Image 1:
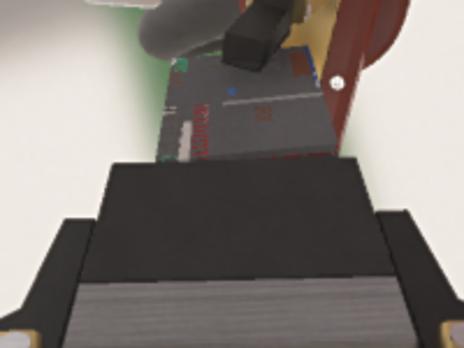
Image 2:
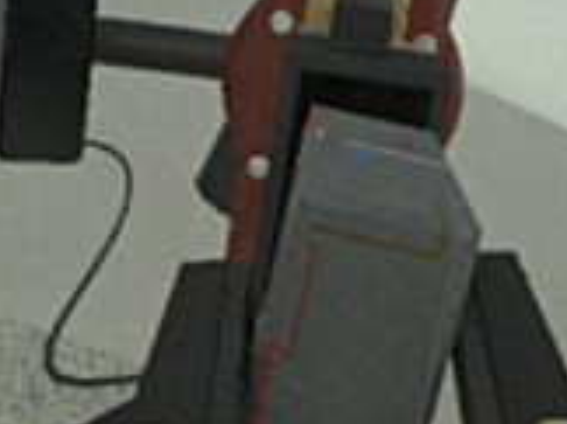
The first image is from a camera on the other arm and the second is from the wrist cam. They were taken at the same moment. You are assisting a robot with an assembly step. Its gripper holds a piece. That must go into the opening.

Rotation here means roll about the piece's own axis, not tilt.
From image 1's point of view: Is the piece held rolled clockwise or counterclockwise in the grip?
Counterclockwise
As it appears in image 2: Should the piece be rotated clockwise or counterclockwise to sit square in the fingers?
Counterclockwise
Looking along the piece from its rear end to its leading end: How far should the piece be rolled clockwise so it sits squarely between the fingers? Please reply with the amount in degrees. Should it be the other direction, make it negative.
-16
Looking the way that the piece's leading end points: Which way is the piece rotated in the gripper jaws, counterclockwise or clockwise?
Clockwise
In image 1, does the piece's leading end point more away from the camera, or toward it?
Toward
